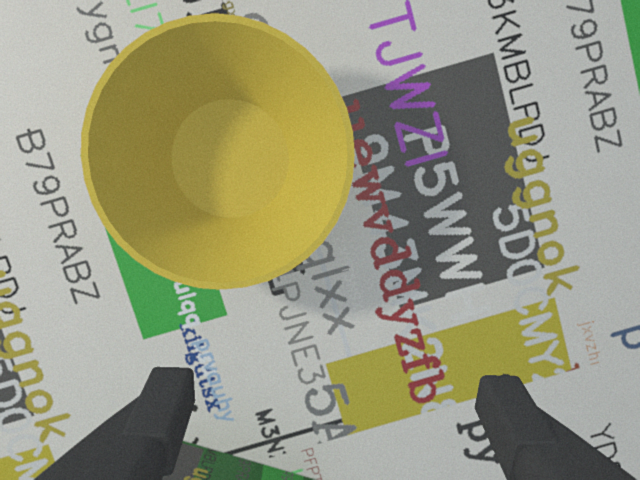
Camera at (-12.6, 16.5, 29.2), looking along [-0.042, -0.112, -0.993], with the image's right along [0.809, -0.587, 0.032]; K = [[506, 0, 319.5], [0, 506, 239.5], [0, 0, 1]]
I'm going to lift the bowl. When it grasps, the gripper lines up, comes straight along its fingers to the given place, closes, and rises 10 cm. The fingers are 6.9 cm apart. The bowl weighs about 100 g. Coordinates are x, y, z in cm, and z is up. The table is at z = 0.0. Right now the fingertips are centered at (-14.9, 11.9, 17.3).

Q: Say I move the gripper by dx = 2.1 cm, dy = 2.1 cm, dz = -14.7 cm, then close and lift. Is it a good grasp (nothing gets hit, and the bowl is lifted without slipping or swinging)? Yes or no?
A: No

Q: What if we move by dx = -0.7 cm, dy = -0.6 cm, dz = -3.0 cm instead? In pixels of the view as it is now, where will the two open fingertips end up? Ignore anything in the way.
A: (211, 374) and (436, 380)

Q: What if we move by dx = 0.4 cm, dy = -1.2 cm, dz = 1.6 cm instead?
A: (228, 447) and (548, 453)
